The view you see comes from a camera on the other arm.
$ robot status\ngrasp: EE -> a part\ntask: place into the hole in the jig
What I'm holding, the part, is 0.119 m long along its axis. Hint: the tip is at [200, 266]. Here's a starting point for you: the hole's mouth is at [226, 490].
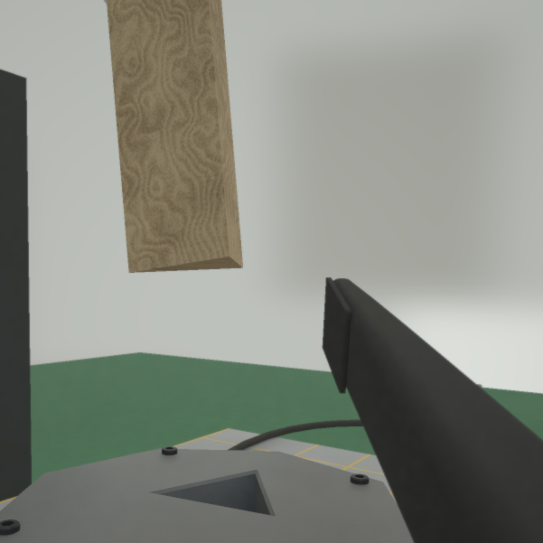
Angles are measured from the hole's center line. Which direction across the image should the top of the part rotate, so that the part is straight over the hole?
Right
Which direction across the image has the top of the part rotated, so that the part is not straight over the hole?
Left
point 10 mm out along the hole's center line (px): [227, 461]
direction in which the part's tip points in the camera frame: [0.08, 1.00, 0.01]
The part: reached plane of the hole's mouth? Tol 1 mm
no
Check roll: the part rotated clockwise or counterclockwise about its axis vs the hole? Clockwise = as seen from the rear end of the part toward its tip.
clockwise
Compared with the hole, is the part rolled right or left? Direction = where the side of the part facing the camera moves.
left
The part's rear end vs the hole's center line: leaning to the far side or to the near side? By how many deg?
4° to the far side
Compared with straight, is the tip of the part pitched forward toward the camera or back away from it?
The tip is pitched forward toward the camera.
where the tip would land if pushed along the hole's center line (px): [199, 495]
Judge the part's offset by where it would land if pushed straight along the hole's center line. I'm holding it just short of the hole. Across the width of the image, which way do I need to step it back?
To the right.
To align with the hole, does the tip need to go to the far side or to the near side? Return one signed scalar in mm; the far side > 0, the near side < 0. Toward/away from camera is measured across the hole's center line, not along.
+4.5
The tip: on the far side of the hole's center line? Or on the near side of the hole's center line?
near side
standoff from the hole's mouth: 73.5 mm
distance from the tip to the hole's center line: 10.1 mm
